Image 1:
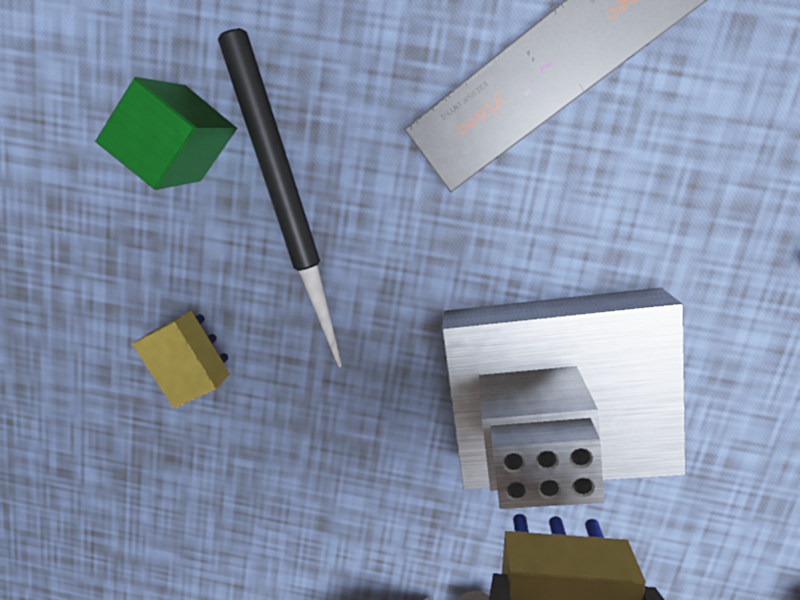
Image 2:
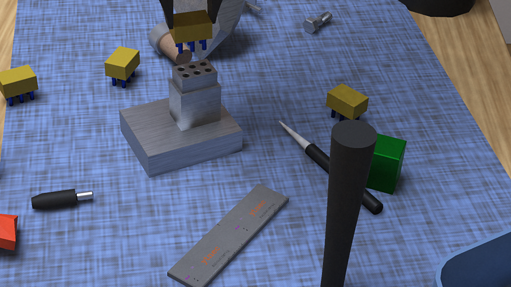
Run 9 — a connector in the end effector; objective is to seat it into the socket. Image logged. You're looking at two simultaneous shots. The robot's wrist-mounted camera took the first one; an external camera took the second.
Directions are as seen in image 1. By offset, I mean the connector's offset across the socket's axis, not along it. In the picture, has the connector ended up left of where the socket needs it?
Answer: Yes

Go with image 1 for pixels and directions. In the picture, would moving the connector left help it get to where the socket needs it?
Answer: No

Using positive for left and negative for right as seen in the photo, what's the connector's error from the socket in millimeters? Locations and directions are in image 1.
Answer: +2.1 mm

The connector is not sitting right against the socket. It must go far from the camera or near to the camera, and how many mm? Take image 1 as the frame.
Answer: Near to the camera, by 8.2 mm.

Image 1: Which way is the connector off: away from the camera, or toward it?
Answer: away

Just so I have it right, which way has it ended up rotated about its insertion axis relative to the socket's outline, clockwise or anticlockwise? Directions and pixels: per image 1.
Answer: Clockwise

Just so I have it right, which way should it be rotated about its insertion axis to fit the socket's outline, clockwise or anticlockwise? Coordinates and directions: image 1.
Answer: Anticlockwise

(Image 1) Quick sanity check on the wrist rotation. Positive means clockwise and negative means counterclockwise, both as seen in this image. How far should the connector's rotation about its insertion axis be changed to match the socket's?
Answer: -9°
